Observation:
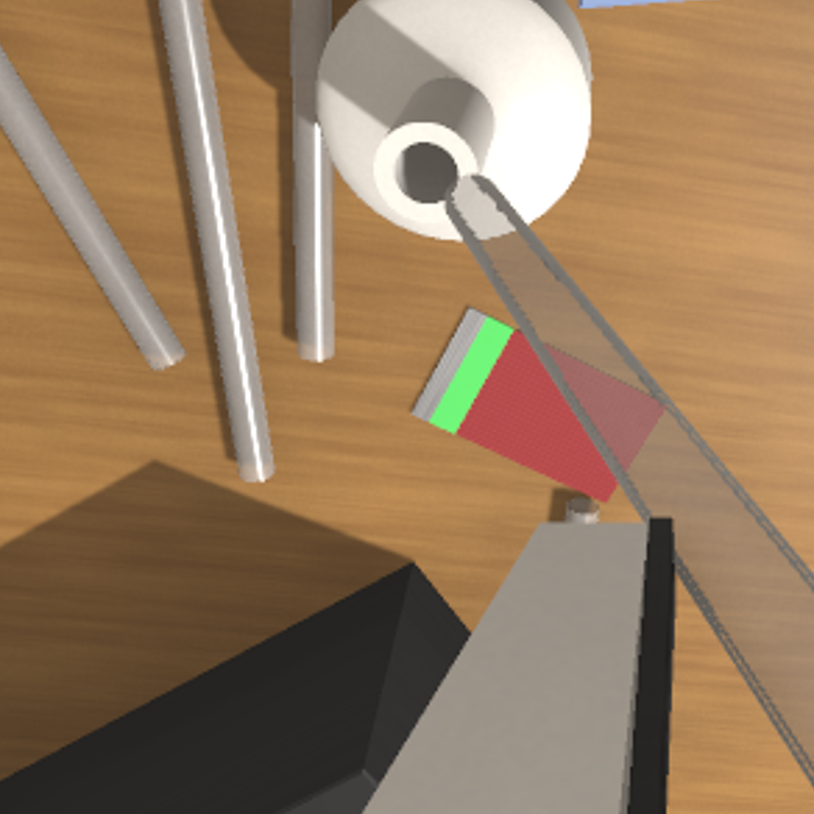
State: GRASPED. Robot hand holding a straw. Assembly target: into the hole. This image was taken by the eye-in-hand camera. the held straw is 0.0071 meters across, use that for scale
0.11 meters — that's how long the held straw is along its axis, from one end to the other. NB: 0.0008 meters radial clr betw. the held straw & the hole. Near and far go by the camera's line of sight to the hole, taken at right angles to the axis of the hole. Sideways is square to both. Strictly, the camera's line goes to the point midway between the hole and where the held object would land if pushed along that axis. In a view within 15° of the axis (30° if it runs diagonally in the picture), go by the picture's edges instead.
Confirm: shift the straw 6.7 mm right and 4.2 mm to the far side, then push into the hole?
Not yet. That move goes the wrong way. Swing the straw's back end 14° left and 7° to the far side, pivoting on its tip. Shift the straw 6.7 mm left and 4.2 mm to the far side. Then guide it straight in.
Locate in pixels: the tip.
(472, 201)
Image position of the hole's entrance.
(426, 173)
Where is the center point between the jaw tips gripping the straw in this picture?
(774, 557)
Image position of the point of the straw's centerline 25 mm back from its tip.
(516, 262)
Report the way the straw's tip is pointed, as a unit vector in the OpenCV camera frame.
[-0.36, -0.39, 0.84]
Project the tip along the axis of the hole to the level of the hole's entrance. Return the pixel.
(483, 165)
